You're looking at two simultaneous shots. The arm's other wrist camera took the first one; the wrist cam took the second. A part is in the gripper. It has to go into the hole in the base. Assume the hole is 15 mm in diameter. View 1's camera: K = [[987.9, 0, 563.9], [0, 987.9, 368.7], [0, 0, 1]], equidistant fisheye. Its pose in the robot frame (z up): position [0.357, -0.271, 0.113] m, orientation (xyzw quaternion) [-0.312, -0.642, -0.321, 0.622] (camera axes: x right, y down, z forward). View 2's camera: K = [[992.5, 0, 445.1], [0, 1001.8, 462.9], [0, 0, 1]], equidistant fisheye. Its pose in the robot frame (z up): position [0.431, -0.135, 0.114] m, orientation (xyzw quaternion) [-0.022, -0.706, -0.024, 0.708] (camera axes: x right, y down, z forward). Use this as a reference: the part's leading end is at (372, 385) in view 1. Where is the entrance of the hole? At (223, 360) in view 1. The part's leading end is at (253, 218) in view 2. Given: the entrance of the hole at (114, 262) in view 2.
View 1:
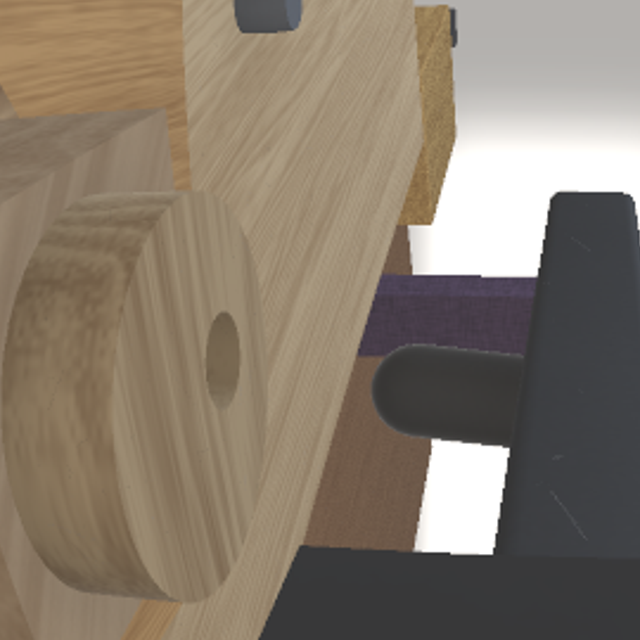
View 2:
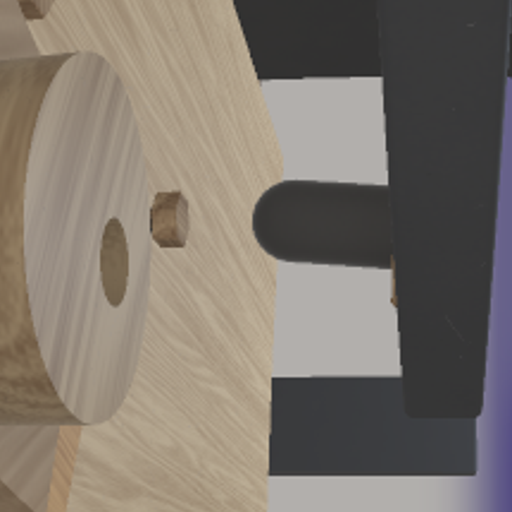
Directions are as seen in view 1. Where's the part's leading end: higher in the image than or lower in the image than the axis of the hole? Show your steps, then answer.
Tip at (372, 385), hole at (223, 360)
Gap along the axis ≈ 25.3 mm
Pushed straight in, it lands at (202, 380)
Its miss has a component of 20.1 px toward the bottom of the picture
Scale that way ≈ 6.8 px/mm
Offset = 20.1 / 6.8 = 3.0 mm
Final answer: Lower

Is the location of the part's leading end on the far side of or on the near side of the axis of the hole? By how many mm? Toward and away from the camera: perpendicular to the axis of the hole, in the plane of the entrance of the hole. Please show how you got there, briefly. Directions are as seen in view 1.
View 1: tip at (372, 385), hole at (223, 360)
View 2: tip at (253, 218), hole at (114, 262)
Let g be the gap along the axis, d the offset away from view 1's camera, and s the offset downward in view 1
s ≈ 3.0 mm
In view 1 it looks 20.6 mm out along the axis: 0.93 g + 0.36 d = 20.6
In view 2 it looks -6.1 mm across the axis (down is positive): 0.88 d + 0.47 s = -6.1
Solving: g = 25.5 mm, d = -8.5 mm
Final answer: Near side, 8.5 mm

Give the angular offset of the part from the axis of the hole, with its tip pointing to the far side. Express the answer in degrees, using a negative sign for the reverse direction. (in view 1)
-3

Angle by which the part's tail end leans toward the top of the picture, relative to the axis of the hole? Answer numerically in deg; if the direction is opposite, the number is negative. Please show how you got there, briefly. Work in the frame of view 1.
Tip at (372, 385)
10 mm back along its center line: (444, 393)
If it were straight, that would be at (444, 387)
The difference has a component of 6.4 px toward the bottom of the picture
At about 7.32 px/mm, that's 6.4 / 7.32 = 0.9 mm
Its tail end leans asin(0.9 / 10) = 5° that way, so its tip points toward the top of the picture
Final answer: -5
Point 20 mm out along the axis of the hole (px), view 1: (350, 363)
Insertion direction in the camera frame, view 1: [-1.00, -0.02, 0.02]
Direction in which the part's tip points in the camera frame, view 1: [-0.99, -0.11, -0.02]
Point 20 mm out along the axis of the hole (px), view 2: (230, 258)
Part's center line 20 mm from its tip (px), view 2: (380, 226)
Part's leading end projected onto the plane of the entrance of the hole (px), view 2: (101, 225)

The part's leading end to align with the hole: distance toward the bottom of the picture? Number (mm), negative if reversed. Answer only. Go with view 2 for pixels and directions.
6.2

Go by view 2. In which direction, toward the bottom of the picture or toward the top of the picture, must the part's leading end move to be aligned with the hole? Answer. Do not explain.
Down
